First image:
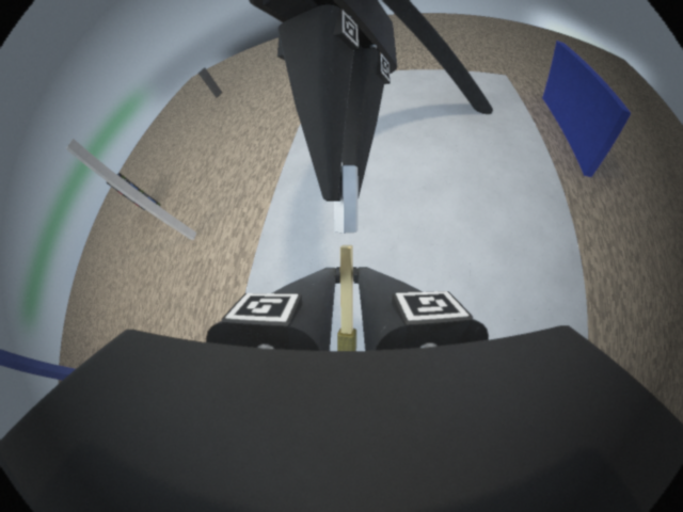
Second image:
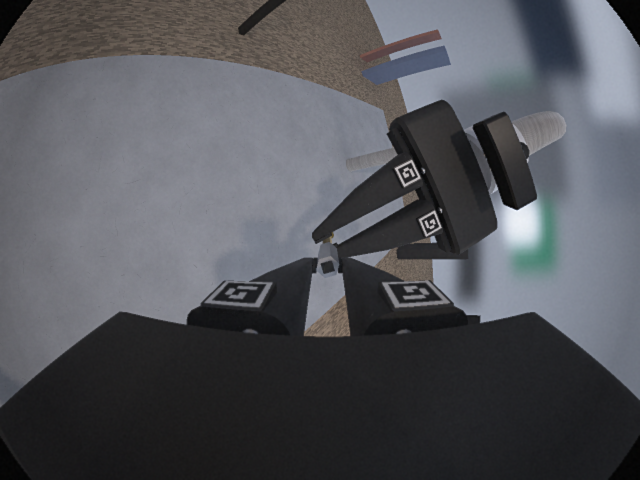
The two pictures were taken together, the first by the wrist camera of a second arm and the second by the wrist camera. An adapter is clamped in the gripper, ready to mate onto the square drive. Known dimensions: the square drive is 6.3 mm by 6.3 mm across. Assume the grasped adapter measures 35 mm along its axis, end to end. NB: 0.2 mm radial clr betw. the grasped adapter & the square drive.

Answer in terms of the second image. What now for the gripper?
It's lined up and straight, so guide it straight on.
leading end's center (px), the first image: (346,231)
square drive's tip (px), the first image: (346,245)
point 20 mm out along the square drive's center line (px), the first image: (346,209)
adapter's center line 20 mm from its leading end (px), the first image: (346,194)
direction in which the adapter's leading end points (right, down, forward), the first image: [0.01, 0.97, 0.24]
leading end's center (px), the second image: (327,250)
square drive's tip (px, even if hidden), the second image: (327,248)
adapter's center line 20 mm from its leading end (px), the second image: (327,259)
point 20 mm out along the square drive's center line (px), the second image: (327,255)
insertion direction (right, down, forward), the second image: [0.03, -0.22, 0.97]
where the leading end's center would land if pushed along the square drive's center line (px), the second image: (327,247)
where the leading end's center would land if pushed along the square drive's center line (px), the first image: (346,245)
